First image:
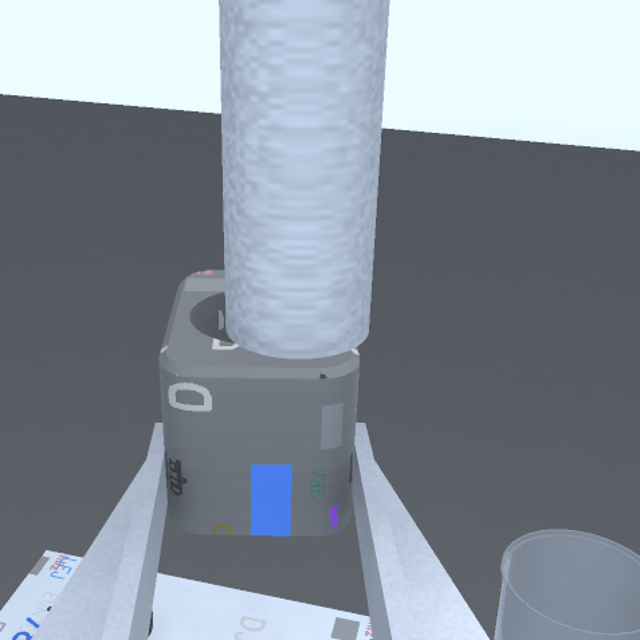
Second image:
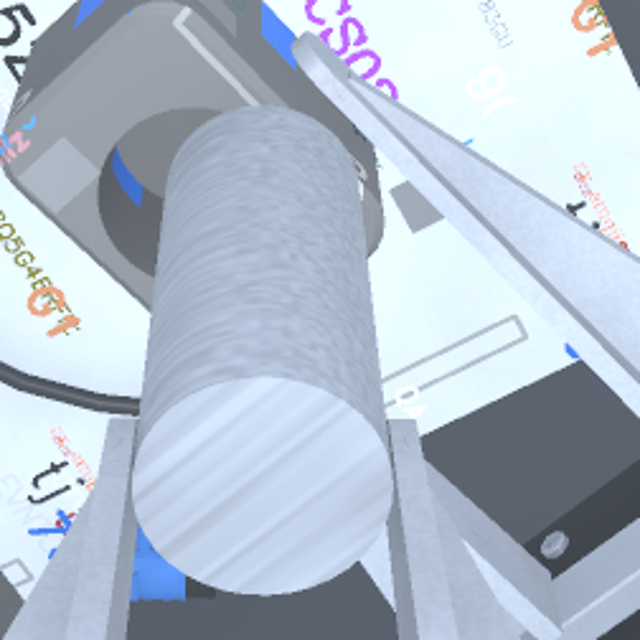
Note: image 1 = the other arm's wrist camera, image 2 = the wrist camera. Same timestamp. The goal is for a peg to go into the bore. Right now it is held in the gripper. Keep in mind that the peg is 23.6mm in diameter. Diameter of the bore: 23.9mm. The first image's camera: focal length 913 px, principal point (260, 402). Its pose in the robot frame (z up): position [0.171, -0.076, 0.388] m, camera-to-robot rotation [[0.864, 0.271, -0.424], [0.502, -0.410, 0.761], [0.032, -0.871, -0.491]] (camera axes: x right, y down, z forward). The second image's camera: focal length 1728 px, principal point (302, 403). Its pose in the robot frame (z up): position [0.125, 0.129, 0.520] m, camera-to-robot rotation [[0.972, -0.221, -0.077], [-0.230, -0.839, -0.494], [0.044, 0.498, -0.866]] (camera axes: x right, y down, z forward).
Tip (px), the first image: (297, 327)
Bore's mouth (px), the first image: (259, 314)
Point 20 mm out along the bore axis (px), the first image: (259, 199)
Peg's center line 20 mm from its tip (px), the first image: (299, 209)
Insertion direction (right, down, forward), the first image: [0.00, 0.87, 0.49]
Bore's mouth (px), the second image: (195, 199)
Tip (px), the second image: (262, 197)
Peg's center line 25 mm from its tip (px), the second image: (262, 291)
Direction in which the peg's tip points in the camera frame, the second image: [-0.02, -0.52, 0.86]
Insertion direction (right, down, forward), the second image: [-0.02, -0.52, 0.86]
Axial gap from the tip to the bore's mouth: 0 mm
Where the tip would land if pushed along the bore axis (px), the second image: (262, 196)
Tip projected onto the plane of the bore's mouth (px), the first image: (297, 327)
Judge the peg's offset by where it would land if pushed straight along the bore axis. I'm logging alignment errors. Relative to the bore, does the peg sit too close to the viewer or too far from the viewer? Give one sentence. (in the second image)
It sits too close to the viewer.
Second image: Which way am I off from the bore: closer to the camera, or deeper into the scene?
Closer to the camera.
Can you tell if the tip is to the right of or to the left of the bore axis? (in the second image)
Right
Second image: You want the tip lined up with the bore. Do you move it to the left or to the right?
Left
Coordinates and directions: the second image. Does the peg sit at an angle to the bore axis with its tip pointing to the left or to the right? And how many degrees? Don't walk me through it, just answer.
0°
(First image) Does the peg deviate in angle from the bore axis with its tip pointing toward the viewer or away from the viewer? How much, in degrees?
0°
